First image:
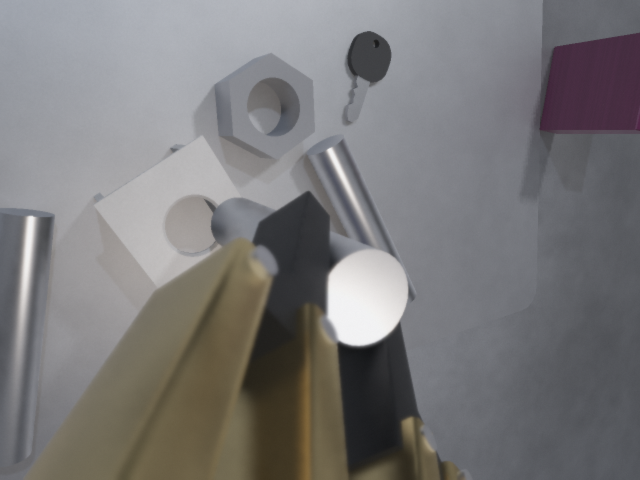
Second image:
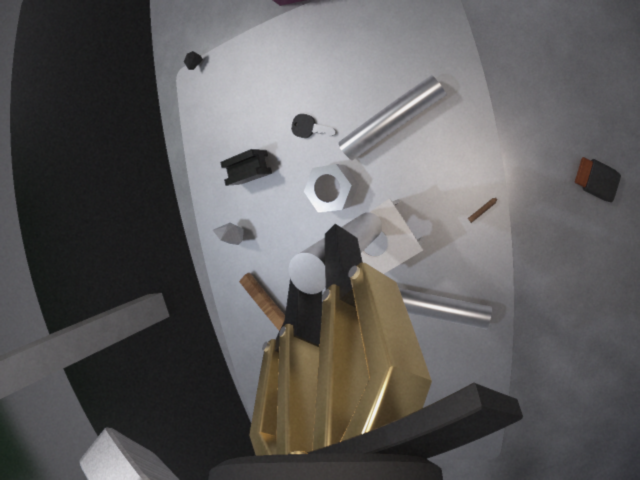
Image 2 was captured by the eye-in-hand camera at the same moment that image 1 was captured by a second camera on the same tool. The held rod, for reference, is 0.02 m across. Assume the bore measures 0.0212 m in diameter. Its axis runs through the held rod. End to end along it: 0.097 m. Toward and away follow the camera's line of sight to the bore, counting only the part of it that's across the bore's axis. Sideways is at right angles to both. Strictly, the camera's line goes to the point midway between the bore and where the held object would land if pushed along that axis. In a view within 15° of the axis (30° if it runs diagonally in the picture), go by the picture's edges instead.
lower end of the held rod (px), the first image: [237, 224]
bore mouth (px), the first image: [194, 225]
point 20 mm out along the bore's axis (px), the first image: [210, 235]
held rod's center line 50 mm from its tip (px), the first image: [285, 251]
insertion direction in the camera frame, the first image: [-0.47, -0.18, 0.86]
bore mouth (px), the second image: [373, 243]
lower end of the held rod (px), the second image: [368, 226]
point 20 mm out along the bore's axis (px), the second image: [365, 249]
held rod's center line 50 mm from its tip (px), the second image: [344, 245]
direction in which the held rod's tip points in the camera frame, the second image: [0.41, -0.27, 0.87]
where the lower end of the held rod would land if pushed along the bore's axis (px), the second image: [371, 224]
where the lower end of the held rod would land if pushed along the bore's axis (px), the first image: [231, 221]

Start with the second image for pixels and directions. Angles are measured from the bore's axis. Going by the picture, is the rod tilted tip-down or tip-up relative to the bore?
tip-up

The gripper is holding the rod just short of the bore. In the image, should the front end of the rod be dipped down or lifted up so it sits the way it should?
down

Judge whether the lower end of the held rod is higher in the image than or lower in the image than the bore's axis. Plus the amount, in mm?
higher, 14 mm

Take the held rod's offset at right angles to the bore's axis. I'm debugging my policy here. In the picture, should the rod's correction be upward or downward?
Downward

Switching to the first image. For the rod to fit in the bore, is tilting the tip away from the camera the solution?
No

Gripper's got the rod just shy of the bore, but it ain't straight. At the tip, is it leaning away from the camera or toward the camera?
Away
